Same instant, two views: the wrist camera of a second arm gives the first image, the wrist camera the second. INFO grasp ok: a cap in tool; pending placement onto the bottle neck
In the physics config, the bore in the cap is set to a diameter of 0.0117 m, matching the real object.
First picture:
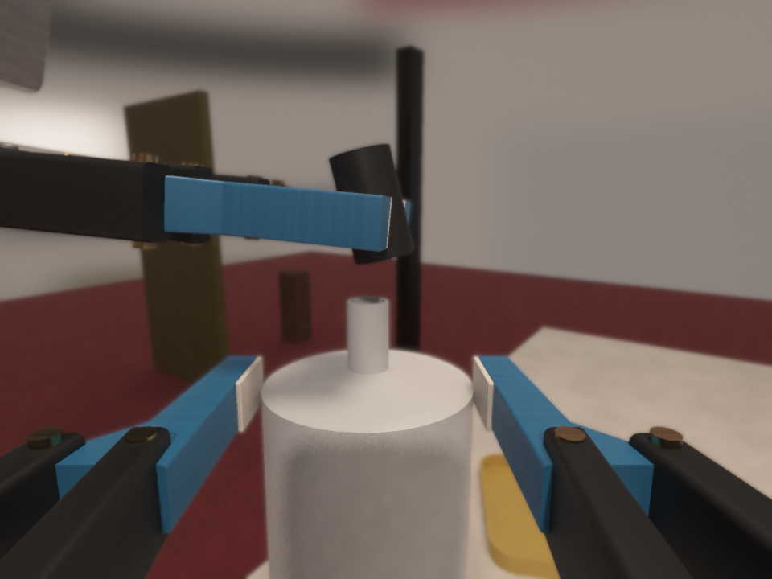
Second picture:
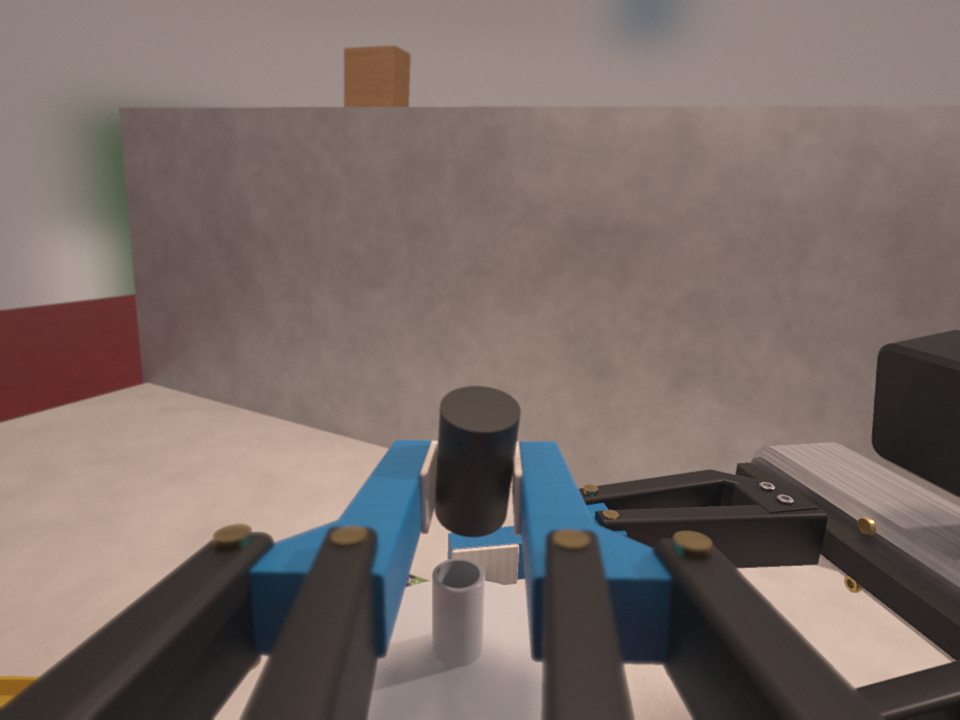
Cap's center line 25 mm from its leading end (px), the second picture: (480,411)
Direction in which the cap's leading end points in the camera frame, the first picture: [0.24, 0.96, 0.17]
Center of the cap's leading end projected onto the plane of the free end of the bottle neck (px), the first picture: (384,303)

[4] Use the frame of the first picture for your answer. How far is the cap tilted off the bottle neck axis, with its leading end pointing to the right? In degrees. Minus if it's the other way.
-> 13.7

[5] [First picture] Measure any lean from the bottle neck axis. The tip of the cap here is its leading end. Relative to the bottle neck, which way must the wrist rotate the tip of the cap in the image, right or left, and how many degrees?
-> Left, 13.7 degrees
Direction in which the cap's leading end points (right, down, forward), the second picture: [-0.08, 0.88, 0.47]
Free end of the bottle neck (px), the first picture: (367,300)
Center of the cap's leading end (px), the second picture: (470,510)
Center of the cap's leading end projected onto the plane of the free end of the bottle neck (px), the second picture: (470,559)

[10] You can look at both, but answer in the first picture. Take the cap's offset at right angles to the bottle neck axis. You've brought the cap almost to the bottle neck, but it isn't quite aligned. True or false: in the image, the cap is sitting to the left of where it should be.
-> False

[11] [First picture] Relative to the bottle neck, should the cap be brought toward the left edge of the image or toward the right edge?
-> It should be brought toward the left edge.
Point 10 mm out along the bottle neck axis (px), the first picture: (367,262)
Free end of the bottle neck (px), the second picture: (458,573)
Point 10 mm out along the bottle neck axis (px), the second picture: (459,530)

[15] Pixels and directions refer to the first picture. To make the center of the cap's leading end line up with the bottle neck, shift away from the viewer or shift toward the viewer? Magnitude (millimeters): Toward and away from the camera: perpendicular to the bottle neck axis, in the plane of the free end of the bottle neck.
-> Away, 3 mm

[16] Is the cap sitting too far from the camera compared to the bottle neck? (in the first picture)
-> No
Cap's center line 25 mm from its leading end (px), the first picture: (360,156)
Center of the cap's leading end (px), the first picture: (384,256)

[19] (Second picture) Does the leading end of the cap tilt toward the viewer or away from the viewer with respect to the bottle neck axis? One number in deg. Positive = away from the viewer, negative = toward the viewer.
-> 13.4

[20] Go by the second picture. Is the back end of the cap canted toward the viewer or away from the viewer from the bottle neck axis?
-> Toward

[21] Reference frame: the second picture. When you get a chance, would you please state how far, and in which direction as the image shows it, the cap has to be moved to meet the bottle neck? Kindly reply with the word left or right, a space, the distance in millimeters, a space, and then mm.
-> left 2 mm

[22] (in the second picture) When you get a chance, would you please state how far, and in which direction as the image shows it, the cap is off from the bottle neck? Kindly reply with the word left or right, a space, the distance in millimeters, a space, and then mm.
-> right 2 mm
